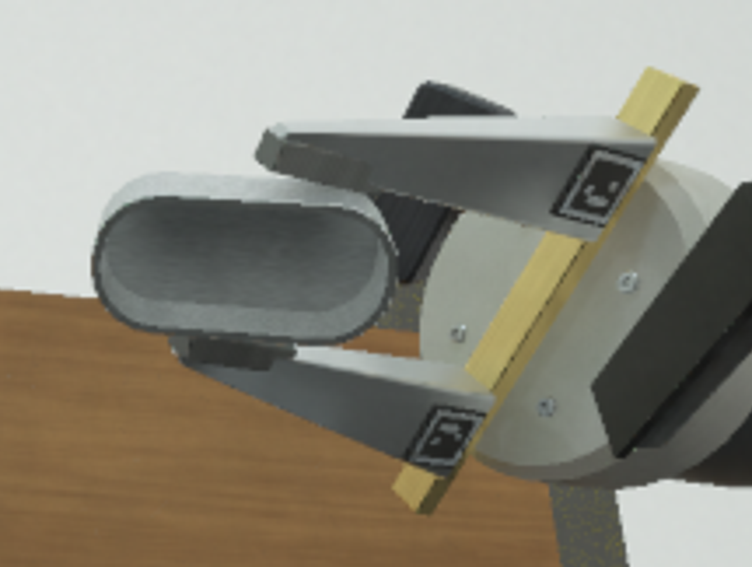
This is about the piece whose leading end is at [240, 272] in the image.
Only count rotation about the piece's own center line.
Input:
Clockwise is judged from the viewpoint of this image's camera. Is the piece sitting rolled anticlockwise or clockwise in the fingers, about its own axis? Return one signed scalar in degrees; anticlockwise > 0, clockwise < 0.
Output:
18
